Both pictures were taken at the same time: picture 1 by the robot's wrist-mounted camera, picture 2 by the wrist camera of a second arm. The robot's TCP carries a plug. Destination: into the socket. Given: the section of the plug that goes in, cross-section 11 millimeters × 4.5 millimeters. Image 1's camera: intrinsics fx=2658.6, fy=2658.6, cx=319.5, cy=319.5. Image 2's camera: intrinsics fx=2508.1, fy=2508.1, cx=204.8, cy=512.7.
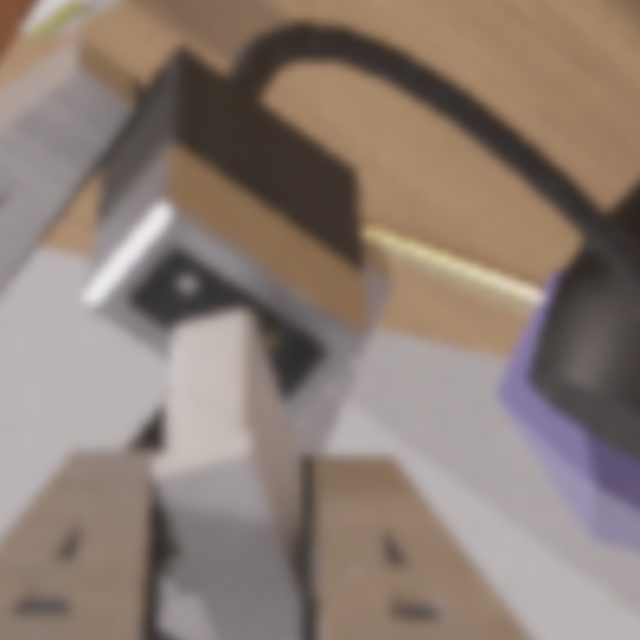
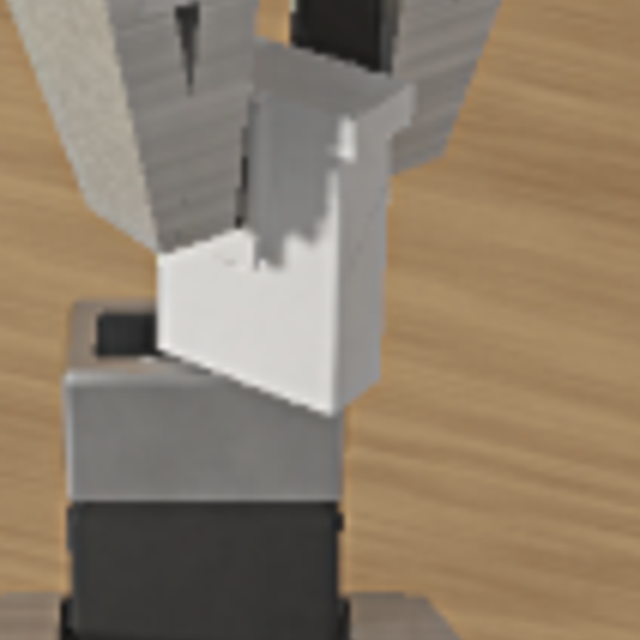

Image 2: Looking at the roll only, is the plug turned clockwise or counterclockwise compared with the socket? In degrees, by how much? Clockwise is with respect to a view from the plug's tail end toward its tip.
clockwise, 35.7°
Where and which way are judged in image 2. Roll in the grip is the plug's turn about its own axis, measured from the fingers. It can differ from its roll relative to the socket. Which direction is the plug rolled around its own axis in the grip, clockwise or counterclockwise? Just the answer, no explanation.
counterclockwise
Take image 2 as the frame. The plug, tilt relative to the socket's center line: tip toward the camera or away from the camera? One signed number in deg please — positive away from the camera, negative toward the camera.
0.0
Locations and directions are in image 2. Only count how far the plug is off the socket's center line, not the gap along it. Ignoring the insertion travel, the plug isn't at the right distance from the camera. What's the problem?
It's too close to the camera.
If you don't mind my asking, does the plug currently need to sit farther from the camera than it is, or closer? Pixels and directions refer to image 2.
farther
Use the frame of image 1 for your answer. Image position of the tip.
(239, 397)
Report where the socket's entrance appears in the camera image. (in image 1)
(229, 326)
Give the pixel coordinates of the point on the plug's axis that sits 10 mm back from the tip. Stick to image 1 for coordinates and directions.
(237, 492)
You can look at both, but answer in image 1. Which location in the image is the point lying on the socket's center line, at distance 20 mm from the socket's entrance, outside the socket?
(224, 523)
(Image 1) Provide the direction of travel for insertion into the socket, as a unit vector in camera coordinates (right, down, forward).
[-0.02, -0.49, 0.87]
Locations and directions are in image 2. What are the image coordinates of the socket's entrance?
(205, 335)
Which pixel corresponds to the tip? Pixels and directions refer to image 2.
(268, 366)
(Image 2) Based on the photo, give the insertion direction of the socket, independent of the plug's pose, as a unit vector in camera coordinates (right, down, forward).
[0.00, 0.82, 0.57]
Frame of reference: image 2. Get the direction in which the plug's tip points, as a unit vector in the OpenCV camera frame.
[0.00, 0.82, 0.57]
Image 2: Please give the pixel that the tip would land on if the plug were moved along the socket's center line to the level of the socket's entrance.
(268, 368)
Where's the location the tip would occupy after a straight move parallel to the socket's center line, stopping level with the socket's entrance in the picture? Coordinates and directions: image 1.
(239, 395)
